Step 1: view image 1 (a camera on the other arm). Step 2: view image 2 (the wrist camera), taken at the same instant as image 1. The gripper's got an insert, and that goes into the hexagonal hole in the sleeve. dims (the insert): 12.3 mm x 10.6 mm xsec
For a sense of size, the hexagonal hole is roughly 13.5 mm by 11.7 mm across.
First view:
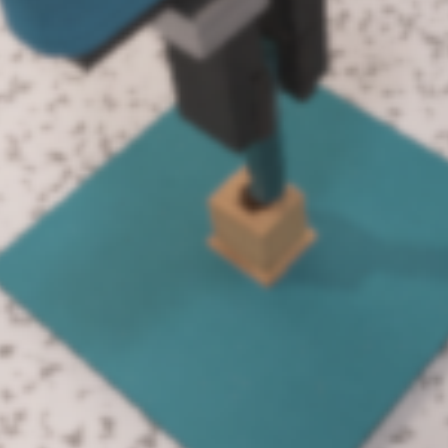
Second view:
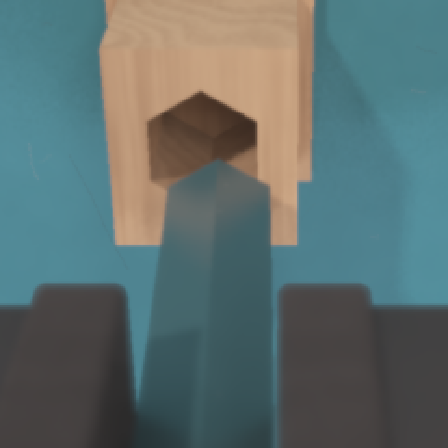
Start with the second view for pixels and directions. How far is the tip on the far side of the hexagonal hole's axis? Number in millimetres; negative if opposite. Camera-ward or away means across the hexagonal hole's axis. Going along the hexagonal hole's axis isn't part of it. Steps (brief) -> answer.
The second view: tip at (220, 213), hexagonal hole at (203, 152)
The first view: tip at (269, 189), hexagonal hole at (255, 197)
Let g be the gap along the axis, d the offset away from the second view's camera, and s the offset to the right in the second view
s ≈ 2.5 mm
In the second view it looks 6.0 mm out along the axis: 0.39 g + 0.92 d - 0.02 s = 6.0
In the first view it looks 1.7 mm out along the axis: 0.6 g - 0.67 d + 0.44 s = 1.7
Solving: g = 5.7 mm, d = 4.2 mm
=> 4.2

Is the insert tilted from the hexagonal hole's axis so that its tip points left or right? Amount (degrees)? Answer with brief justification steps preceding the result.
Tip at (220, 213)
30 mm back along its center line: (211, 366)
If it were straight, that would be at (206, 365)
The difference has a component of 5.7 px right
At about 11.65 px/mm, that's 5.7 / 11.65 = 0.5 mm
Its tail end leans asin(0.5 / 30) = 1° that way, so its tip points left
=> left, 1°

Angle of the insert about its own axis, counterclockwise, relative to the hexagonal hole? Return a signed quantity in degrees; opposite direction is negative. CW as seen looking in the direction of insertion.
0
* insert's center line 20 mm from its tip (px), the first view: (264, 147)
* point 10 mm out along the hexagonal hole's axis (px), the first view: (252, 177)
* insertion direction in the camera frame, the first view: [0.09, 0.69, 0.71]
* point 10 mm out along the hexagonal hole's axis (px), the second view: (197, 191)
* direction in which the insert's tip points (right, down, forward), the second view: [-0.02, -0.58, 0.81]
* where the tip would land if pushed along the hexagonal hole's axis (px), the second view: (222, 190)
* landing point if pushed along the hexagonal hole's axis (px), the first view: (270, 200)
